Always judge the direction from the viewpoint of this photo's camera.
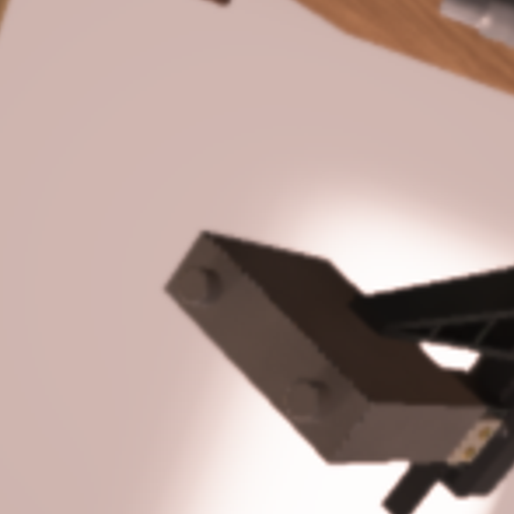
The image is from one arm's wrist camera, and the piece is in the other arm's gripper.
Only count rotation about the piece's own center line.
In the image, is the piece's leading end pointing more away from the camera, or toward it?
Toward
